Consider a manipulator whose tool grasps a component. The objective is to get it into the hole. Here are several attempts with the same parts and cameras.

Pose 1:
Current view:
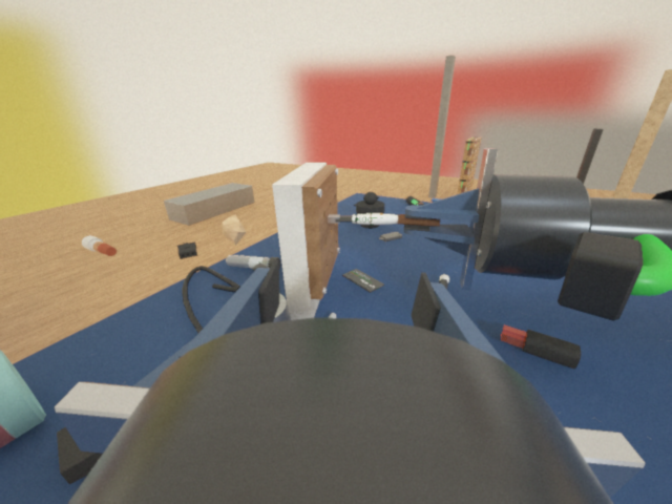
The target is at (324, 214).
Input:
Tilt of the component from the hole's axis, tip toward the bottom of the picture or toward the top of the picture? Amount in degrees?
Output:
1° down
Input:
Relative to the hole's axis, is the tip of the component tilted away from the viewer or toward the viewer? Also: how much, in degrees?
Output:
3° toward

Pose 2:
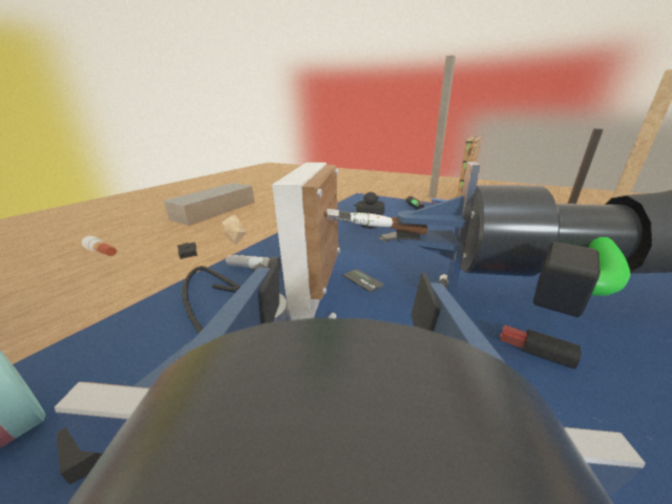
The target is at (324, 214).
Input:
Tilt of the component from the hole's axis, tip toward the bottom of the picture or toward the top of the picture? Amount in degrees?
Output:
6° up
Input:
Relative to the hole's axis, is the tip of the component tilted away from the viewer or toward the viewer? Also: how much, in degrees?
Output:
19° toward

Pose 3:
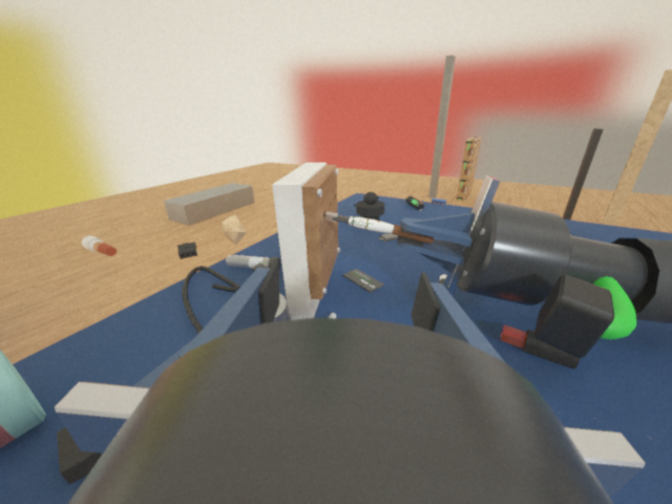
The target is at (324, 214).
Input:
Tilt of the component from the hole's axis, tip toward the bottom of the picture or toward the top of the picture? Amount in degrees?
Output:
10° up
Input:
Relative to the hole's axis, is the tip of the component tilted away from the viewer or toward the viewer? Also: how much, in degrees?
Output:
3° toward

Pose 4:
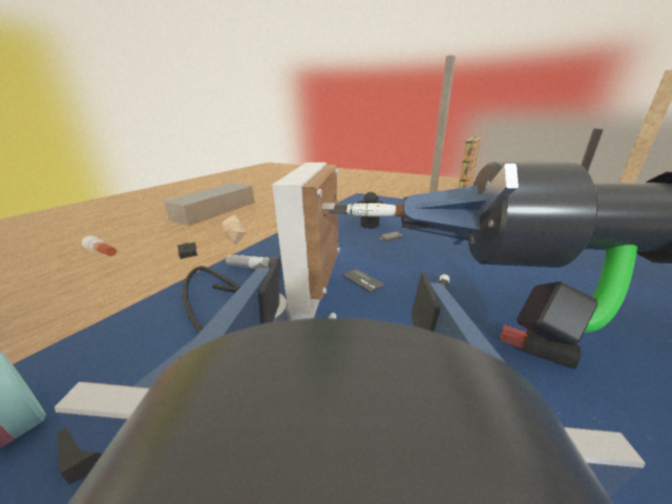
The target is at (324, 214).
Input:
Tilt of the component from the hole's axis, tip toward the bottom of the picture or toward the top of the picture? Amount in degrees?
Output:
0°
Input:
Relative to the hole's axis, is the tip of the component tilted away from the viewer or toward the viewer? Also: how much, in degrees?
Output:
0°

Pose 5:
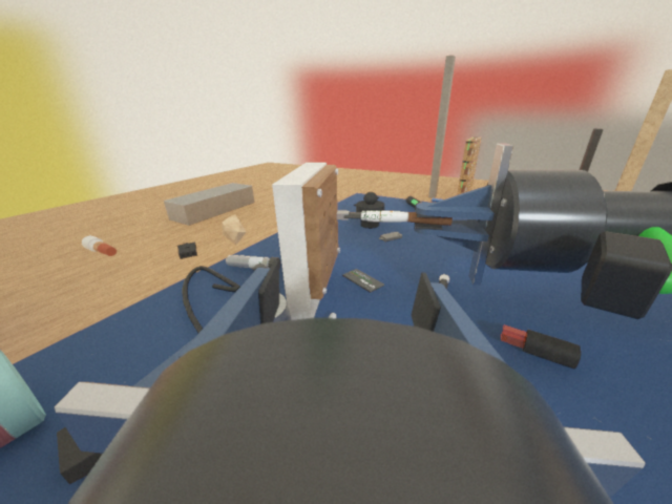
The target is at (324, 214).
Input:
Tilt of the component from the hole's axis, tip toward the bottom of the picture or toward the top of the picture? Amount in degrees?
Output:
0°
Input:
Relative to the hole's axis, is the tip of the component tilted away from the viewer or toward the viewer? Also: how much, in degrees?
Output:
0°

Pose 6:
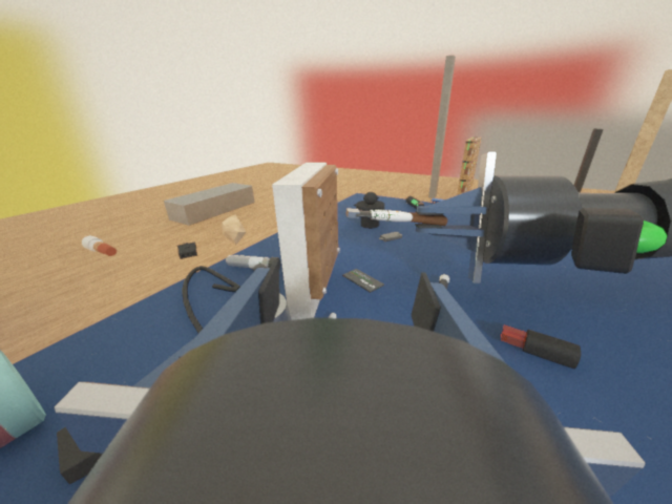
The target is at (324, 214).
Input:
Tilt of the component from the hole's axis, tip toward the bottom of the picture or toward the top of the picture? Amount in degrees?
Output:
2° up
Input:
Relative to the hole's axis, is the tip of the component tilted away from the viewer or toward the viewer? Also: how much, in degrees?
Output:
21° toward
